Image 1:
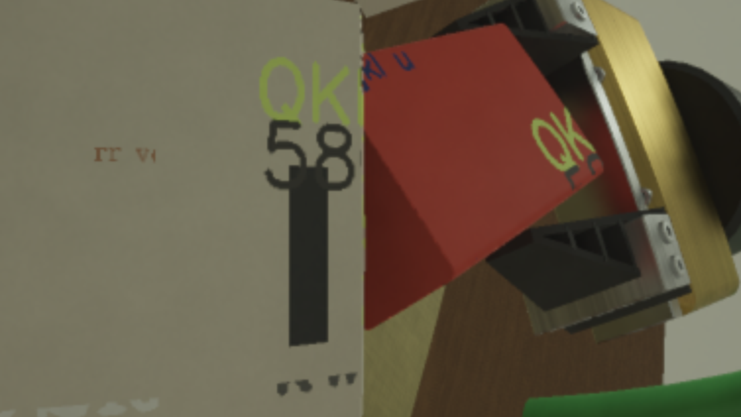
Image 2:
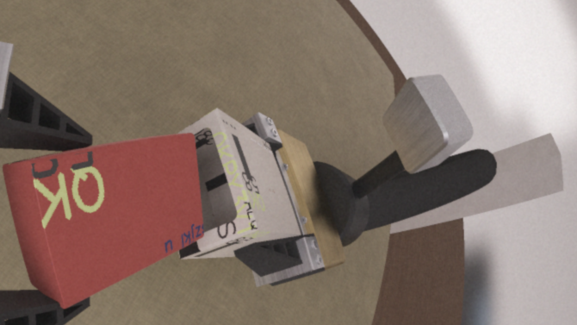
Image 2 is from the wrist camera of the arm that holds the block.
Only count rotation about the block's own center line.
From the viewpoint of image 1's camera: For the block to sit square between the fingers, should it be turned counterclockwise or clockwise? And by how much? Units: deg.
Clockwise, 7 deg
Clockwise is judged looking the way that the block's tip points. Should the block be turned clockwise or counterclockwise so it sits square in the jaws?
Counterclockwise
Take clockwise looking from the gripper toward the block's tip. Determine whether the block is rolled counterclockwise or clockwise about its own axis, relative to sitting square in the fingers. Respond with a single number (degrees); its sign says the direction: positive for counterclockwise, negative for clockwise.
-7
